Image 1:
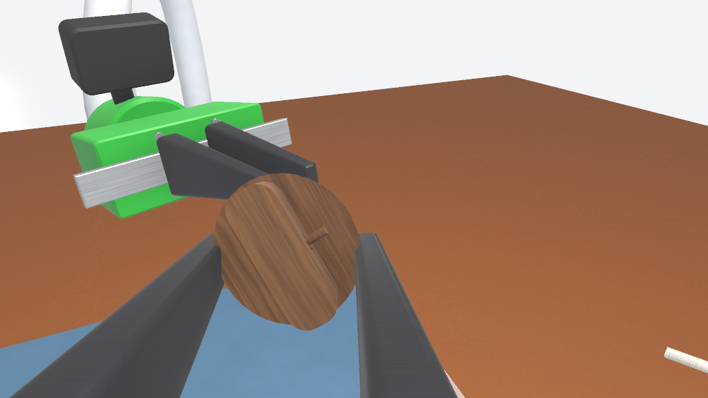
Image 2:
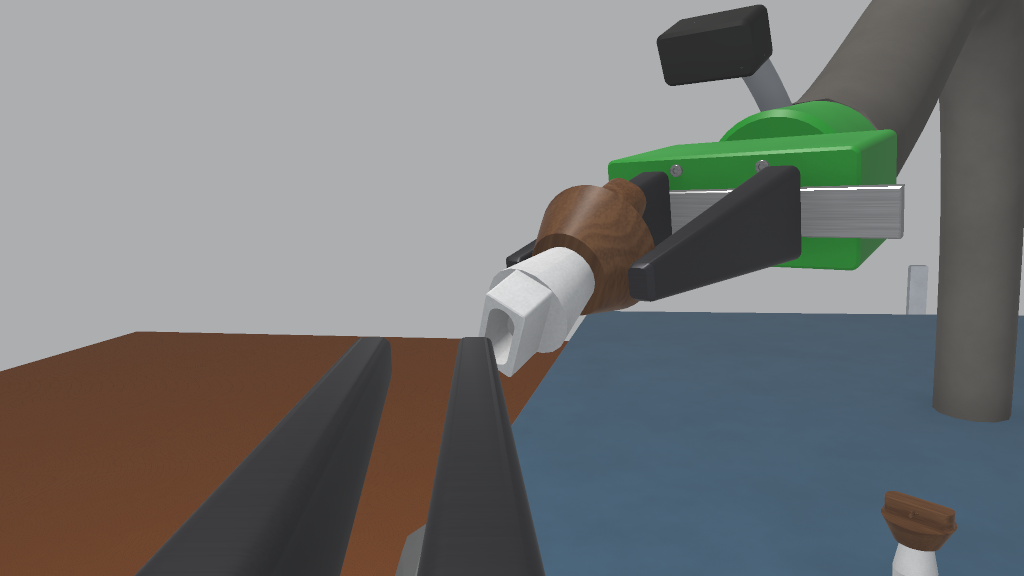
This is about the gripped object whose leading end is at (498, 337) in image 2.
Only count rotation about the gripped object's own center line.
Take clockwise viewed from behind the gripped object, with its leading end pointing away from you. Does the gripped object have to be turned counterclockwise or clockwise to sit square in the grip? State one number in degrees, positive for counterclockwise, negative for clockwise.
-30
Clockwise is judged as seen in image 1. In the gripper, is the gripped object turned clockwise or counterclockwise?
counterclockwise
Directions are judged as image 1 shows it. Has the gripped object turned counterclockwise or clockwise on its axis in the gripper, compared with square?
counterclockwise
